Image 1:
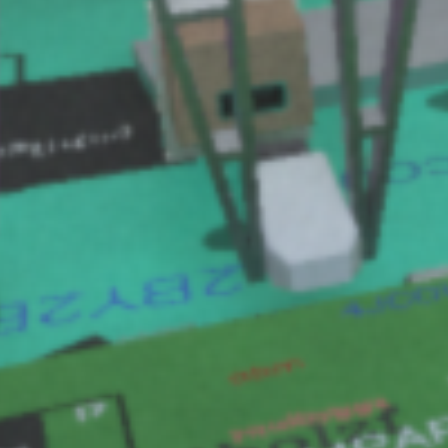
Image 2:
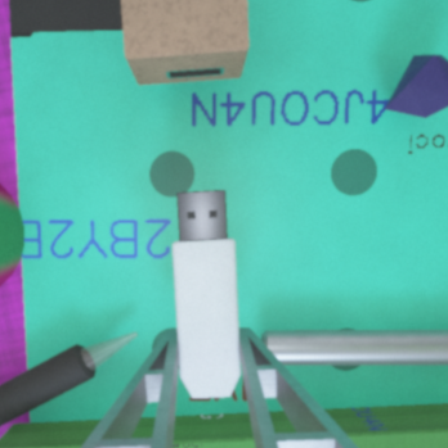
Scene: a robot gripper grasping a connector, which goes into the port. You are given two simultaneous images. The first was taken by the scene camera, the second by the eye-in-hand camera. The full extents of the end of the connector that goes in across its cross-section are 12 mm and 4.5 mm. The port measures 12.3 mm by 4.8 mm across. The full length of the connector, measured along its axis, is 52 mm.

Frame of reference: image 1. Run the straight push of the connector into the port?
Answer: Yes. It's lined up and straight, so guide it straight in.
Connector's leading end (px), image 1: (274, 153)
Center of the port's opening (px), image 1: (252, 100)
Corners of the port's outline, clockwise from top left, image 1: (220, 94), (283, 84), (285, 106), (222, 116)
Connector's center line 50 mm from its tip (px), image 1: (318, 266)
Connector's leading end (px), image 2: (201, 191)
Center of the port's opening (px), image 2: (195, 73)
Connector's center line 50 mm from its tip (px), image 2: (210, 385)
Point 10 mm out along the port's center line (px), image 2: (197, 116)
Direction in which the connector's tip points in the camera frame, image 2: [-0.06, -0.99, -0.15]
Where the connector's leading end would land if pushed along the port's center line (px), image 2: (195, 72)
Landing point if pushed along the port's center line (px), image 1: (252, 100)
